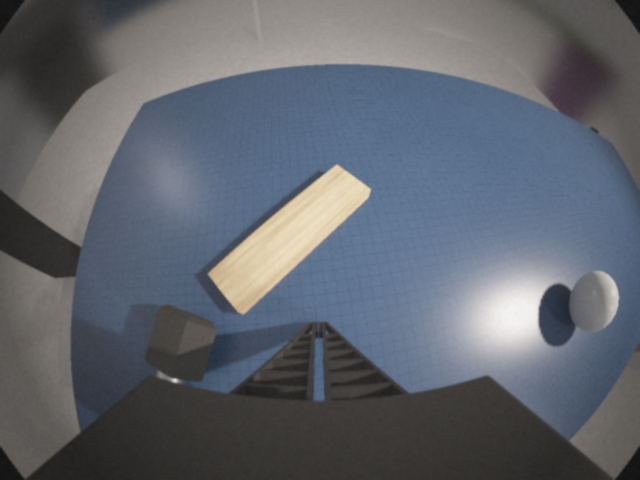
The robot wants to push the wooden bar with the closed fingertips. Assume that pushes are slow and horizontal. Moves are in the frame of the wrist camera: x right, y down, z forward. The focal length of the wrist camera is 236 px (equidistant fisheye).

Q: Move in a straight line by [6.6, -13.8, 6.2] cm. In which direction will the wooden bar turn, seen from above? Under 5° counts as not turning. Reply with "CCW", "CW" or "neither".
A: neither
